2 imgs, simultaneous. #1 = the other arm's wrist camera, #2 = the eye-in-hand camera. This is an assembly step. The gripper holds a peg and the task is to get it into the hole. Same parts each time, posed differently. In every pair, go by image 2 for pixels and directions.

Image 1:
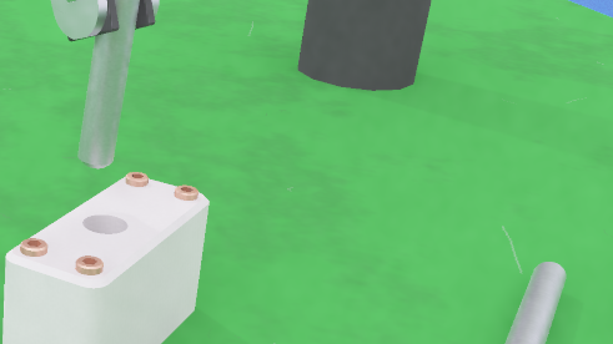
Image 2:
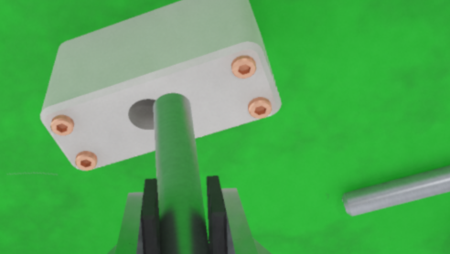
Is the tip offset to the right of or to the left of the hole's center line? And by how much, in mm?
right, 5.6 mm
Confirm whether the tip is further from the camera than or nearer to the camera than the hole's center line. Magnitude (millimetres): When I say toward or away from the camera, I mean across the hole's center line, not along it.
nearer, 12.0 mm
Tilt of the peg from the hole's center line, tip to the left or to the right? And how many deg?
left, 2°
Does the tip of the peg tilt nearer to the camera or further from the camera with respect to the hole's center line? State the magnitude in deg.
nearer, 4°
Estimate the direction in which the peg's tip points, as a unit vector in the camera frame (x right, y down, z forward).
[-0.05, -0.61, 0.79]

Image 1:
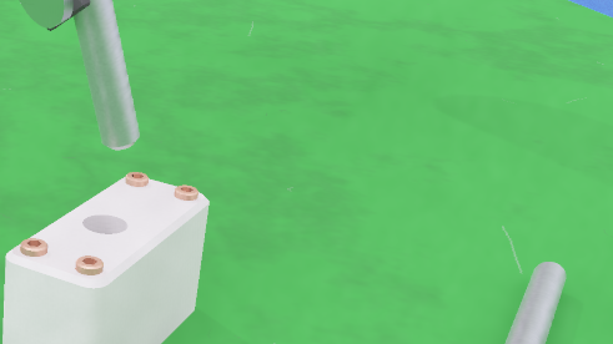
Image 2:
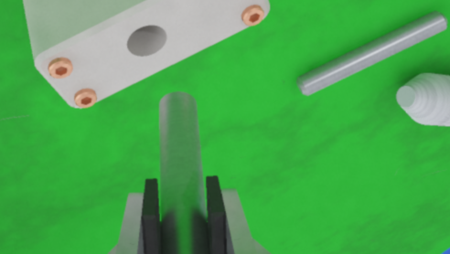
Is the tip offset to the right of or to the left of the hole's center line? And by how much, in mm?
right, 1.3 mm
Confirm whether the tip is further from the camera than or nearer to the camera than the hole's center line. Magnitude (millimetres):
further, 1.8 mm
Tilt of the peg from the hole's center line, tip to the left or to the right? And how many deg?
right, 14°
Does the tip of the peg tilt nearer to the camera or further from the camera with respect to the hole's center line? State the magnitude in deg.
further, 10°
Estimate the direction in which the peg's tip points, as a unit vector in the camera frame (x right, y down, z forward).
[-0.02, -0.62, 0.79]

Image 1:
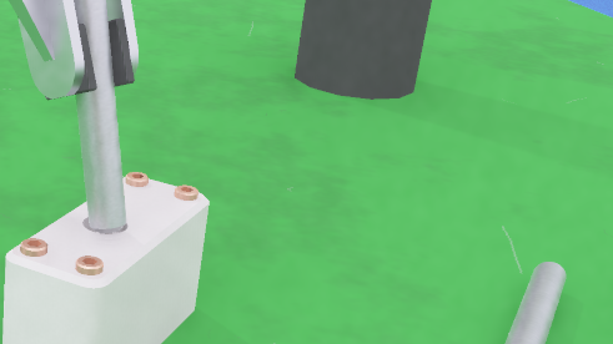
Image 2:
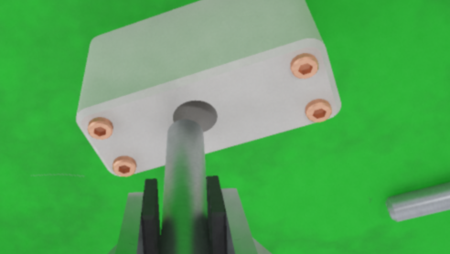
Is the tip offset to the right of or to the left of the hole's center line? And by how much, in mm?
left, 2.5 mm
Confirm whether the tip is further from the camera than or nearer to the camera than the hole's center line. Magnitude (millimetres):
further, 3.7 mm
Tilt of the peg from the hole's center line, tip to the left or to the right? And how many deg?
right, 1°
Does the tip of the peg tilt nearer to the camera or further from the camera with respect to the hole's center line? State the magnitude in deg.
further, 13°
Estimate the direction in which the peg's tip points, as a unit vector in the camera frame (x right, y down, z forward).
[0.04, -0.38, 0.93]

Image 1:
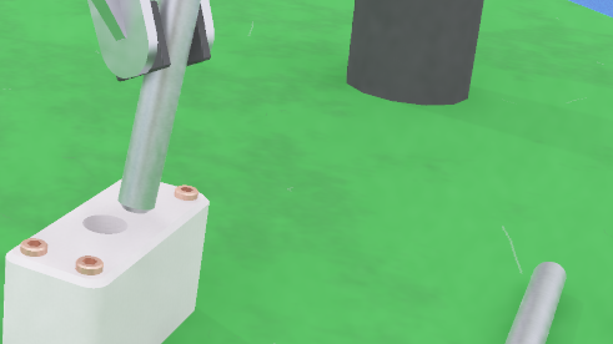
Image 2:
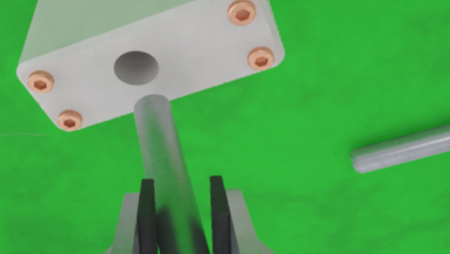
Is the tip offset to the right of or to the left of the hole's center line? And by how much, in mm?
right, 3.6 mm
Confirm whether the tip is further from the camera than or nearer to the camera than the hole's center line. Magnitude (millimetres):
further, 5.9 mm
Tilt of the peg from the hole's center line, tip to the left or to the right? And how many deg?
left, 9°
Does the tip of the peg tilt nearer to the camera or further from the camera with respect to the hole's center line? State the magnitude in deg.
further, 1°
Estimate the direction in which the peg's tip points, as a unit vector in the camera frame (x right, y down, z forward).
[-0.17, -0.60, 0.78]

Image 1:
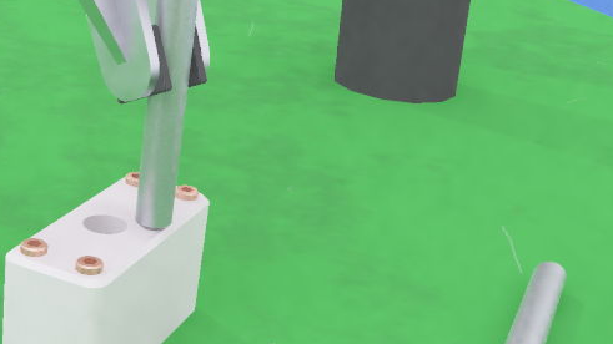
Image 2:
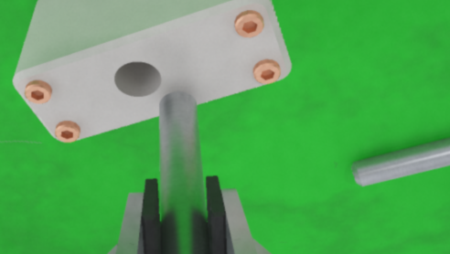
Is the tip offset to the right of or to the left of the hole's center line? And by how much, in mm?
right, 9.0 mm
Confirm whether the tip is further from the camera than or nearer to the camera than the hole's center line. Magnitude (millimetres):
further, 6.5 mm
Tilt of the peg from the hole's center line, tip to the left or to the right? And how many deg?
0°
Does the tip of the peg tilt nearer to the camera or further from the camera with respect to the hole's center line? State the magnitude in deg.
0°
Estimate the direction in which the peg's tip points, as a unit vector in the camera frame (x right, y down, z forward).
[-0.02, -0.62, 0.79]

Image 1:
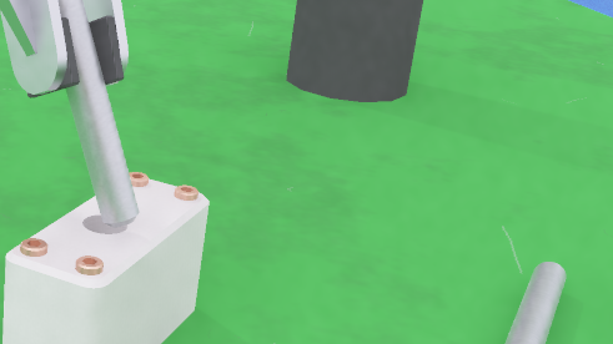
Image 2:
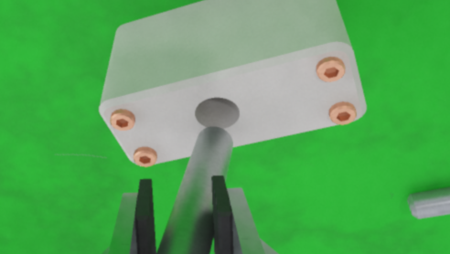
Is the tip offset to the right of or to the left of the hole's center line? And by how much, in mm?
left, 0.5 mm
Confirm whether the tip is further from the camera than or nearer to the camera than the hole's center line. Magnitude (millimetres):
further, 5.9 mm
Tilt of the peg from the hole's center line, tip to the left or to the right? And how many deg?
right, 8°
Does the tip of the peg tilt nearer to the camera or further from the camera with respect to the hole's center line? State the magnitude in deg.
further, 20°
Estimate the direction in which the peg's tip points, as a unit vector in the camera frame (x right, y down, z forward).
[0.22, -0.32, 0.92]
